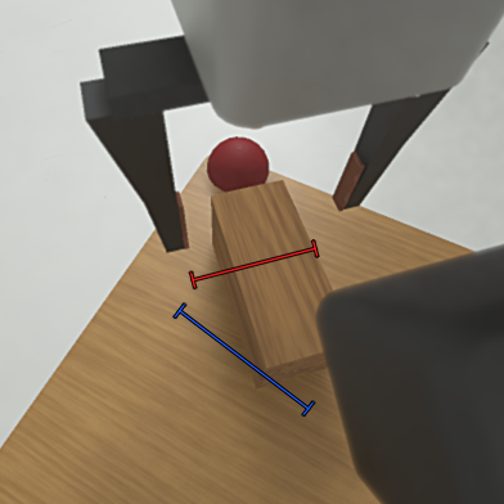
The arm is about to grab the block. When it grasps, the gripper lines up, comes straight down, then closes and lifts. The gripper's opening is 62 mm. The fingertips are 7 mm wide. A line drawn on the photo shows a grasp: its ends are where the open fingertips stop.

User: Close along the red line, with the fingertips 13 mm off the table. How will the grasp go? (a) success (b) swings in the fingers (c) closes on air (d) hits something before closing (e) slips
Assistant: a
